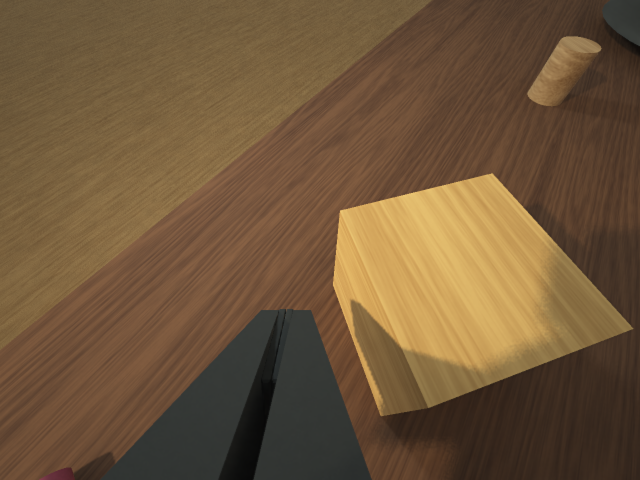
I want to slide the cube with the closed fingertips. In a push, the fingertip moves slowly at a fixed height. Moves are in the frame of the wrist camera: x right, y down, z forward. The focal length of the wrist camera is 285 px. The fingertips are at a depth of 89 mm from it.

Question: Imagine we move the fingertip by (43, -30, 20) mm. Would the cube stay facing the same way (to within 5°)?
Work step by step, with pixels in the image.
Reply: The push goes from (287, 332) to (404, 236).
In the image, it goes mostly right.
The center of mass is at (434, 299). Projected to the push's height, it's at (450, 281).
The push's line passes above the center of mass.
Pushing right, above the center of mass, turns it clockwise.
Answer: No
